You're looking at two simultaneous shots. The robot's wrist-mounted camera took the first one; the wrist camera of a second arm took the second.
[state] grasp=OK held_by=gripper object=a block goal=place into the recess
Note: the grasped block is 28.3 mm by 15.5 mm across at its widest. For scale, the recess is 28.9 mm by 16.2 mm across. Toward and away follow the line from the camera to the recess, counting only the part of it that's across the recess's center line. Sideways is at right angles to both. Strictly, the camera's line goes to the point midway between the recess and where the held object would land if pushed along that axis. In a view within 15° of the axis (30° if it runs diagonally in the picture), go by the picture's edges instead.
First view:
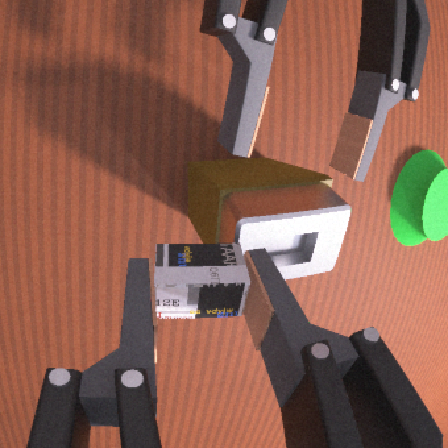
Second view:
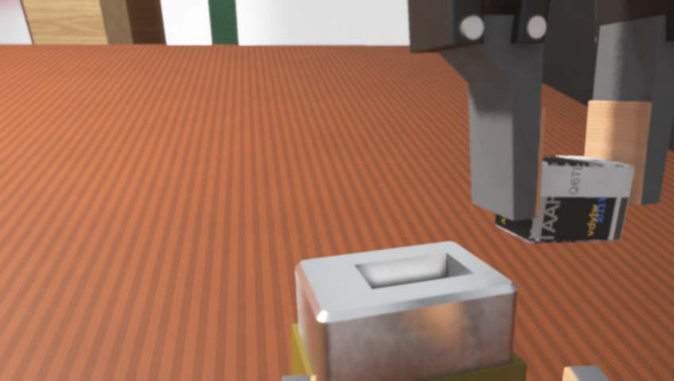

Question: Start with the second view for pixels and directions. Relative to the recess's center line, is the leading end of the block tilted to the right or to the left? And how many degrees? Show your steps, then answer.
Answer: Leading end at (555, 234)
20 mm back along its center line: (567, 162)
If it were straight, that would be at (561, 162)
The difference has a component of 6.7 px to the right
At about 4.15 px/mm, that's 6.7 / 4.15 = 1.6 mm
Its tail end leans asin(1.6 / 20) = 5° that way, so its leading end points to the left
So: Left, 5°
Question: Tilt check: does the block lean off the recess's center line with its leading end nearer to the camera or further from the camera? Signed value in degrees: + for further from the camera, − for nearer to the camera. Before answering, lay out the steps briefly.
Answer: Leading end at (555, 234)
20 mm back along its center line: (567, 162)
If it were straight, that would be at (561, 162)
The difference has a component of 1.1 px further from the camera
At about 0.88 px/mm, that's 1.1 / 0.88 = 1.2 mm
Its tail end leans asin(1.2 / 20) = 3° that way, so its leading end points nearer to the camera
So: -3
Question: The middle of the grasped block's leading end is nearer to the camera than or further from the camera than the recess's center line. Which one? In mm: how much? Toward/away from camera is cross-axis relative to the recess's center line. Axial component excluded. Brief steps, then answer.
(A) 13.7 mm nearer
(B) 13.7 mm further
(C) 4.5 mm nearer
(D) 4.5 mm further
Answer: The second view: leading end at (555, 234), recess at (412, 269)
The first view: leading end at (197, 259), recess at (284, 251)
Let g be the gap along the axis, d the offset away from the second view's camera, and s the offset to the right in the second view
s ≈ 37.0 mm
In the second view it looks 10.8 mm out along the axis: 0.92 g + 0.4 d - 0.06 s = 10.8
In the first view it looks -27.0 mm across the axis (right is positive): -0.92 d - 0.39 s = -27.0
Solving: g = 8.2 mm, d = 13.7 mm
So: B
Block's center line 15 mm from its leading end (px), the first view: (199, 290)
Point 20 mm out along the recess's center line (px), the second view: (413, 199)
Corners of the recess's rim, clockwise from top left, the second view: (353, 264), (446, 252), (474, 273), (372, 289)
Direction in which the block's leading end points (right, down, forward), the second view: [-0.07, 0.98, 0.21]
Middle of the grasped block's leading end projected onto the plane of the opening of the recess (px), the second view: (552, 262)
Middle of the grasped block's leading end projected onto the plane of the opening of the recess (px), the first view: (193, 245)
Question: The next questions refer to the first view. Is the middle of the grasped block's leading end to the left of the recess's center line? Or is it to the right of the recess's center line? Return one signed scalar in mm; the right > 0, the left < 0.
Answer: -31.0
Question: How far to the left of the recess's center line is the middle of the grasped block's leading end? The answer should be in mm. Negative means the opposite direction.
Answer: 31.0
